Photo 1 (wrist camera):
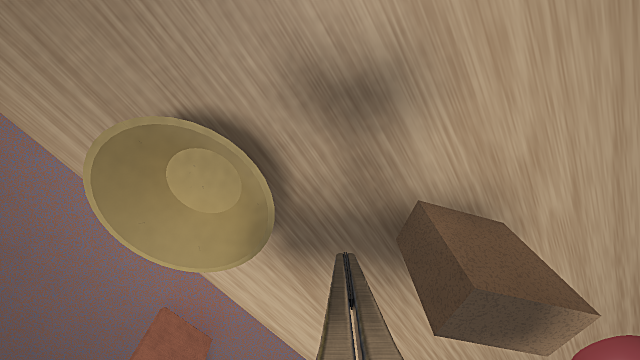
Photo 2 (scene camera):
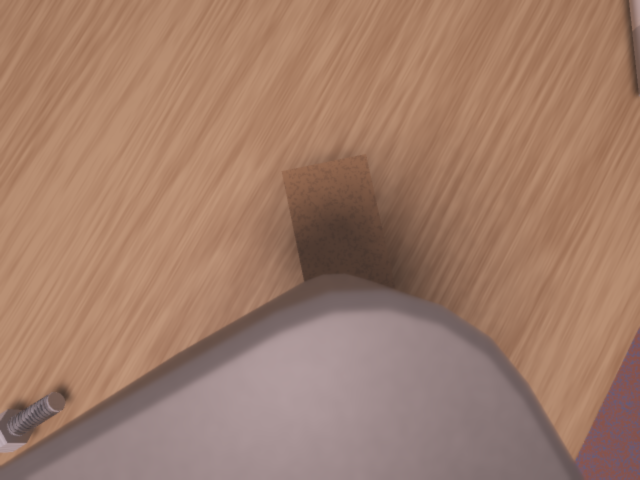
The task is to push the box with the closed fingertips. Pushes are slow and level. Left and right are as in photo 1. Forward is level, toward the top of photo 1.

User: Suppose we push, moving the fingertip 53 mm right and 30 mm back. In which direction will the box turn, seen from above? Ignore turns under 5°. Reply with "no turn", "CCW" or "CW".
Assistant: CCW

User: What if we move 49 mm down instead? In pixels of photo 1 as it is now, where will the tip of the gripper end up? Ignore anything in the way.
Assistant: [338, 201]

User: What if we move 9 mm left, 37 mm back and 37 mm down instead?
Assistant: [323, 257]
